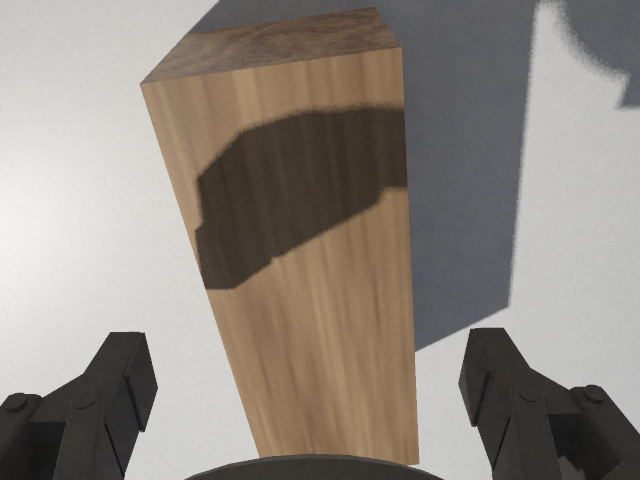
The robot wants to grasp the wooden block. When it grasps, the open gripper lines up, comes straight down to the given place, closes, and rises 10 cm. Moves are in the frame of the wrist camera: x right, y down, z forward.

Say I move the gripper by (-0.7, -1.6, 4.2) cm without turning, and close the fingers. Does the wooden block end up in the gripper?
Yes.

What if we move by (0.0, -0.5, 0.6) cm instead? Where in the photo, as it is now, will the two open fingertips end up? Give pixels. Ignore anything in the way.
(158, 338) and (457, 334)

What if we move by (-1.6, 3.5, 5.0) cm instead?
(152, 421) and (384, 418)

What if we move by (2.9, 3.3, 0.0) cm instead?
(255, 478) and (565, 472)

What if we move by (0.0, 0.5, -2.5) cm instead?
(116, 407) and (493, 401)

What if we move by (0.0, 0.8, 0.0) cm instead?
(152, 390) and (463, 386)

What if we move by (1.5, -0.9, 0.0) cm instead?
(207, 327) and (517, 323)

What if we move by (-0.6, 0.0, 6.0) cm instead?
(185, 325) and (405, 322)
